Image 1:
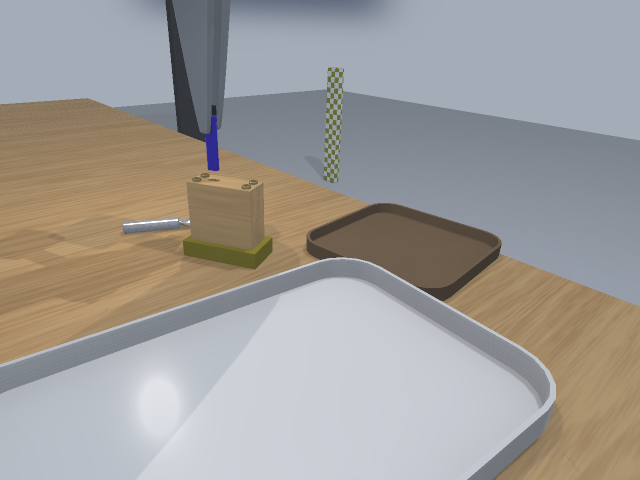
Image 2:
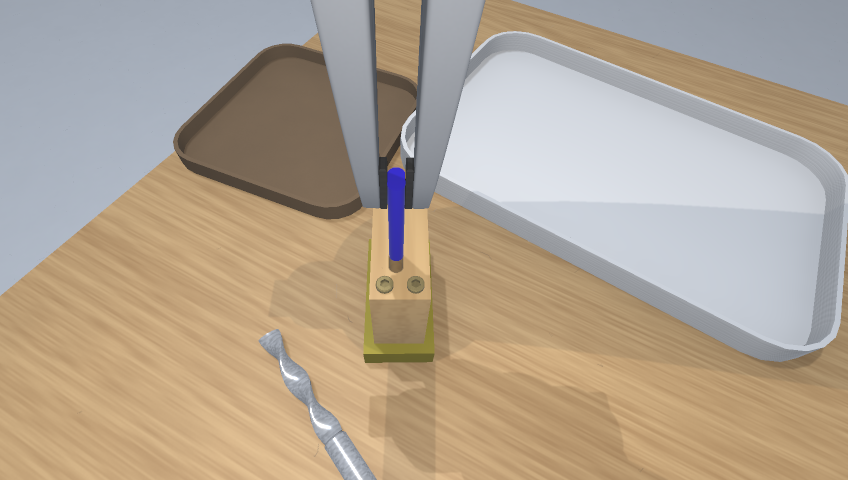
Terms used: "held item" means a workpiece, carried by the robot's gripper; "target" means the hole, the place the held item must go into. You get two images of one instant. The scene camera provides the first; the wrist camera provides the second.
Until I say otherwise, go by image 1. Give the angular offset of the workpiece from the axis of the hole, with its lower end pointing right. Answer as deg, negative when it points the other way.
0
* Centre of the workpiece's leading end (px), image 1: (213, 169)
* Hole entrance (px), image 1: (214, 179)
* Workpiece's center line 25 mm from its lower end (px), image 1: (211, 135)
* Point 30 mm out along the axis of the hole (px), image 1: (211, 139)
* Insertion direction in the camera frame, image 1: [-0.03, 0.91, 0.42]
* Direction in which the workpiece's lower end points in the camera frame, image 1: [-0.03, 0.91, 0.42]
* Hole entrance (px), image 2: (396, 261)
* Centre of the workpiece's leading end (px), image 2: (396, 250)
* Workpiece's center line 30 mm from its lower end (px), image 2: (396, 198)
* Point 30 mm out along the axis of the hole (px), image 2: (396, 214)
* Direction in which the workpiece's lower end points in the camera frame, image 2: [-0.05, 0.54, 0.84]
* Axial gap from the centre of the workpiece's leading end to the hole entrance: 0.78 cm
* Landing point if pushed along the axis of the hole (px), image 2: (396, 261)
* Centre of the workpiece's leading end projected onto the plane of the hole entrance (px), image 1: (214, 179)
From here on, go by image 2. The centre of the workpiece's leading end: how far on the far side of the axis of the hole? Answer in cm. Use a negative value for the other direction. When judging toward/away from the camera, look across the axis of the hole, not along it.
0.00
